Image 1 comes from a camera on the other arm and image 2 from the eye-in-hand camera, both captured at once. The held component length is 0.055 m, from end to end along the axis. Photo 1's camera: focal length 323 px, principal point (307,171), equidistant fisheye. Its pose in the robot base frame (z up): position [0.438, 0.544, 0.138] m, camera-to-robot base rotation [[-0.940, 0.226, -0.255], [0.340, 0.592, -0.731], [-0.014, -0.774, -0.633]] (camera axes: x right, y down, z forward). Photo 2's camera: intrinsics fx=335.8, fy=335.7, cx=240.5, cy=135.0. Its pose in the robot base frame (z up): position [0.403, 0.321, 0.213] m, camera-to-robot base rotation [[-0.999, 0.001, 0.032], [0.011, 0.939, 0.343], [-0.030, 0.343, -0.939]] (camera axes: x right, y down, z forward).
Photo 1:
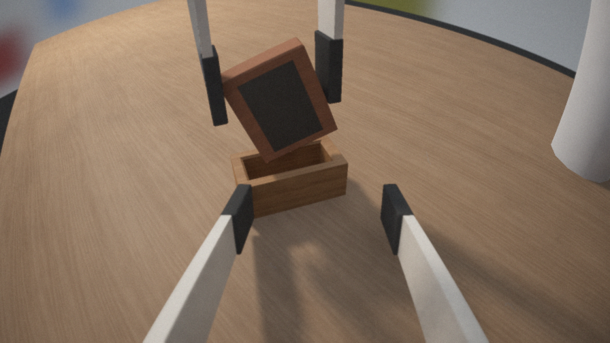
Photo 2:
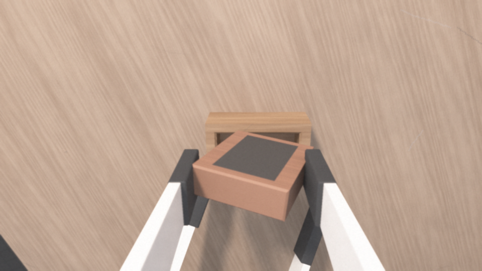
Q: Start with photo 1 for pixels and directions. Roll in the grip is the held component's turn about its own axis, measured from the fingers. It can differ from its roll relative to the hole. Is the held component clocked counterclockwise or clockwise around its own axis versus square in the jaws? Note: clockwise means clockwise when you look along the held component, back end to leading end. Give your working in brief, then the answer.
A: Across its leading end, its midline runs from (265,155) to (332,124)
Square in the fingers, that would run from (266,158) to (331,122)
So it's rolled about 6° clockwise
=> clockwise
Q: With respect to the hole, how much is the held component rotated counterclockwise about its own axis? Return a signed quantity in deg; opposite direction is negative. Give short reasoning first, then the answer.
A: Across its leading end, its midline runs from (265,155) to (332,124)
Matched to the hole, that would run from (266,157) to (331,122)
So it's rolled about 6° clockwise
=> -6
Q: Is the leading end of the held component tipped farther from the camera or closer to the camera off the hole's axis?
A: farther
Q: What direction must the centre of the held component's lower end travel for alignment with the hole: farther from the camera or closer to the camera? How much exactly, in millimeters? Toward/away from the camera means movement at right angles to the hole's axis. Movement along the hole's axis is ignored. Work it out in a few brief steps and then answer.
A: Photo 1: leading end at (299,139), hole at (287,158)
Photo 2: leading end at (273,150), hole at (257,149)
Let g be the gap along the axis, d the offset away from photo 1's camera, and s the offset to the right in photo 1
s ≈ 7.4 mm
In photo 1 it looks 10.4 mm out along the axis: 0.8 g + 0.6 d - 0.01 s = 10.4
In photo 2 it looks 0.5 mm out along the axis: 0.38 g - 0.87 d + 0.3 s = 0.5
Solving: g = 8.7 mm, d = 5.8 mm
=> closer, 5.8 mm
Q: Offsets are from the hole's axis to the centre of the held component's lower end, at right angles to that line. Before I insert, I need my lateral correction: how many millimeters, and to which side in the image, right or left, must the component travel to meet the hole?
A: 7.4 mm, left
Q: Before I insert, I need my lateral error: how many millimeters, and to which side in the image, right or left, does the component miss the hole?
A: 7.4 mm, right
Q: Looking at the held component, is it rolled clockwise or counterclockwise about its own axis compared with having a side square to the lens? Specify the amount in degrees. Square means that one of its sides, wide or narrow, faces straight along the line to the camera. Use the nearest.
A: clockwise, 2°
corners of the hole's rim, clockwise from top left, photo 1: (242,158), (320,141), (333,159), (249,178)
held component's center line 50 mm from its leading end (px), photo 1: (262,67)
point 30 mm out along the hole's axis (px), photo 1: (284,113)
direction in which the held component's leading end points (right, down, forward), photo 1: [0.35, 0.66, 0.67]
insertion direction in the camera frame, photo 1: [0.01, 0.77, 0.63]
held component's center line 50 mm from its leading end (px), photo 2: (240,187)
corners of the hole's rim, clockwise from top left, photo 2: (216,134), (299,134), (298,164), (217,164)
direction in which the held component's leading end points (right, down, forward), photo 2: [0.38, -0.30, 0.88]
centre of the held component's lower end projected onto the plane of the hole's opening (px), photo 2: (272,144)
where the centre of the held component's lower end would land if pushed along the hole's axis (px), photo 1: (299,152)
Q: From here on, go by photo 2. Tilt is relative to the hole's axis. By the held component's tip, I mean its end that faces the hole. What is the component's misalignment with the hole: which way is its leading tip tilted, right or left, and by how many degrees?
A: Right, 20 degrees
